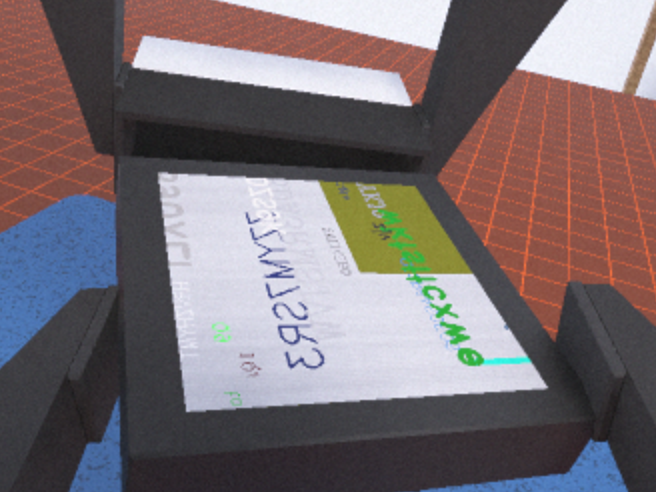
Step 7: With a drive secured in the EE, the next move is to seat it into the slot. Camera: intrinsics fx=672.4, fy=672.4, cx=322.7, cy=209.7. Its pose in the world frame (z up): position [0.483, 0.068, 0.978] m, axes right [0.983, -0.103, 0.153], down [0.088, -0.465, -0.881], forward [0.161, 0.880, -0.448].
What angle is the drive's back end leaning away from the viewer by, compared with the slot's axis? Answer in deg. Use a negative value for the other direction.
2

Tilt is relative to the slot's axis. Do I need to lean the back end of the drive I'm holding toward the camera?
Yes.

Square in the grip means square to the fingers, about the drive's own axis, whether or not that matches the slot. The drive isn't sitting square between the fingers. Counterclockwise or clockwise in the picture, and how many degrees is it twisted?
Clockwise, 15°

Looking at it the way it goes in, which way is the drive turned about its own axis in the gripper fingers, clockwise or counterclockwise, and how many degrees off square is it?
15° clockwise

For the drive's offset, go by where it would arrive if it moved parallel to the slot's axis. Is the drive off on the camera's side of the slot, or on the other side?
the camera's side

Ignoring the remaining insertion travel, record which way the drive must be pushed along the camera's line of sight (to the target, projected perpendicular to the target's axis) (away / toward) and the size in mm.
Away, 8.2 mm

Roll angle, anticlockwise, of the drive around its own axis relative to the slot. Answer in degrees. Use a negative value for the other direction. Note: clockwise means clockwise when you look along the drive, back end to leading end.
-2

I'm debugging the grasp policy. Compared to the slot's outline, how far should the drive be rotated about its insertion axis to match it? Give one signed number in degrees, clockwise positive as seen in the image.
-2°

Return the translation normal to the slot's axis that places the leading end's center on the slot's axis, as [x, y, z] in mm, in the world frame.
[-0.3, 1.0, -8.3]

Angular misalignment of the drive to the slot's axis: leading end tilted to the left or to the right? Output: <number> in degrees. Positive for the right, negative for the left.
-10

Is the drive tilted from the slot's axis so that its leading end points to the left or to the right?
left

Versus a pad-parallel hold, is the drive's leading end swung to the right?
no

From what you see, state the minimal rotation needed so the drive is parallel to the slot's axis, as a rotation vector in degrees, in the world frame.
[0, 1, -10]

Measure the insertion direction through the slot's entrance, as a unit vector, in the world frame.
[0.00, 0.99, 0.12]
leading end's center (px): (282, 192)
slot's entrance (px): (273, 172)
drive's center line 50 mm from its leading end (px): (366, 416)
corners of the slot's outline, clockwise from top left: (122, 118), (423, 156), (403, 219), (121, 188)
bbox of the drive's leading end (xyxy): [115, 154, 433, 223]
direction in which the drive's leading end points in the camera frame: [-0.25, -0.57, 0.78]
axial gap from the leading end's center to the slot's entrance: 20.4 mm
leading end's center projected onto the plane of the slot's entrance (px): (279, 138)
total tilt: 10°
